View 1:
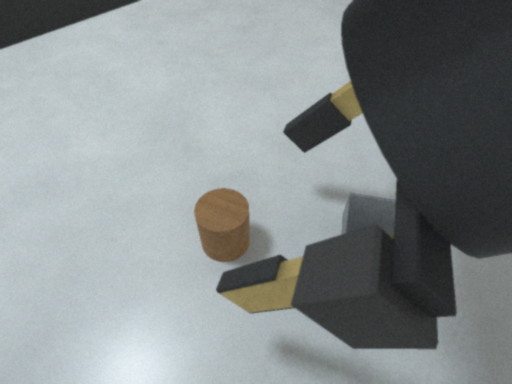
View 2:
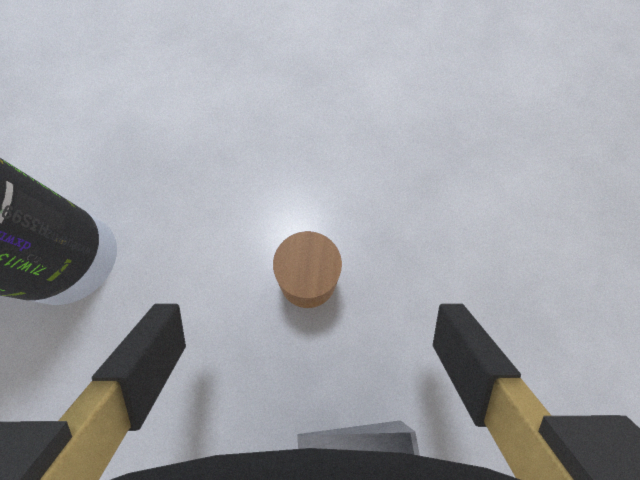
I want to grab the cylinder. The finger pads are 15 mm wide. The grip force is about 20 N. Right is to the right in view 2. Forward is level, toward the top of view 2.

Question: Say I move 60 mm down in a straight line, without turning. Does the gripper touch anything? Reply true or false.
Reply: true
